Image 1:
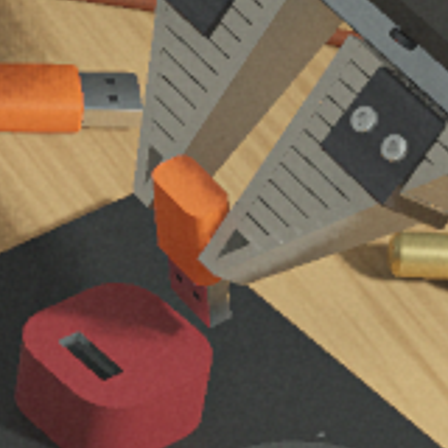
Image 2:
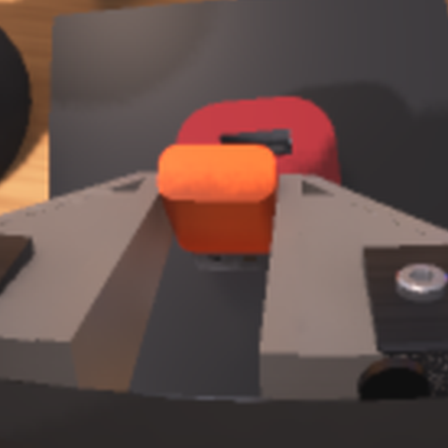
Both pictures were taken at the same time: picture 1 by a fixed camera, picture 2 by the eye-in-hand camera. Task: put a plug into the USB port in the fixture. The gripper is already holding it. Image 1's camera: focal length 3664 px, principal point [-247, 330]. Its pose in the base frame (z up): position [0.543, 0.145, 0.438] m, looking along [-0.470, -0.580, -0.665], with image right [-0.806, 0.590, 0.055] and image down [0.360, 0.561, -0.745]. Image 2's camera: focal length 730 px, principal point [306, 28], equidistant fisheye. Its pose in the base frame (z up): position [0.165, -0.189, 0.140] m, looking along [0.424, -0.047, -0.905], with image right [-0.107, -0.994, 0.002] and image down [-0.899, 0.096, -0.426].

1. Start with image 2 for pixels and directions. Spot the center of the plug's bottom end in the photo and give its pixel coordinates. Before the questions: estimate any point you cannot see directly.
[236, 257]
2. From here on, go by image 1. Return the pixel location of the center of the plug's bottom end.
[200, 302]
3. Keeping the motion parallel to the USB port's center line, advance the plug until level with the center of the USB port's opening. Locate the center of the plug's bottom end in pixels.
[196, 328]
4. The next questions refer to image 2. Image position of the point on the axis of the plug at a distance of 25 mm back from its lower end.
[220, 189]
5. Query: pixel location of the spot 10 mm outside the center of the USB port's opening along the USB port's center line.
[251, 127]
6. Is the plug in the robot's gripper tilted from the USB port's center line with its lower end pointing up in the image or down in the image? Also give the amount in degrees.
Down, 14°
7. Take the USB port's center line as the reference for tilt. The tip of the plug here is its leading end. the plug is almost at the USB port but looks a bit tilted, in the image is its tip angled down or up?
its tip is angled down.
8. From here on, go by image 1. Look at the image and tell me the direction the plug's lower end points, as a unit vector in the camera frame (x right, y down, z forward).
[0.15, 0.65, 0.74]
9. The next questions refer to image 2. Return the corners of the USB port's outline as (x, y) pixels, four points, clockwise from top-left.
[219, 134], [290, 128], [293, 154], [221, 161]
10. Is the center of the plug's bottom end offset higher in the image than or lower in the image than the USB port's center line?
Lower
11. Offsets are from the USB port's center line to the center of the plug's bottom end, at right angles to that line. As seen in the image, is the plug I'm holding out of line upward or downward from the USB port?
downward
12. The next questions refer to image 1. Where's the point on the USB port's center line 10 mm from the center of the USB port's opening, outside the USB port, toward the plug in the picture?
[97, 312]
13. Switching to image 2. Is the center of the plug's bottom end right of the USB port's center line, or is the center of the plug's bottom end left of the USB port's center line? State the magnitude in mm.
Left, 2 mm
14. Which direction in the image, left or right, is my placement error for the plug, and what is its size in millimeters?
Left, 2 mm
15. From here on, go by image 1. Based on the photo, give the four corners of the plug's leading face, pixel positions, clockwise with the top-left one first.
[170, 288], [191, 276], [231, 317], [210, 329]
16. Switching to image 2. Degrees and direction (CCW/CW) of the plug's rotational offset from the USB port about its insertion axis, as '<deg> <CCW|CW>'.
6 CW
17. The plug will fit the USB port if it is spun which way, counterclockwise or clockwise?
counterclockwise
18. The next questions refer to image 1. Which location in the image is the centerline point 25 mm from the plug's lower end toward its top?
[192, 204]
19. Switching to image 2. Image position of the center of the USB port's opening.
[255, 144]
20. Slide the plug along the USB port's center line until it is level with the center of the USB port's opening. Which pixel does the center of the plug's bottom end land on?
[239, 262]
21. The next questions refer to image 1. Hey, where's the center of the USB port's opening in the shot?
[91, 356]
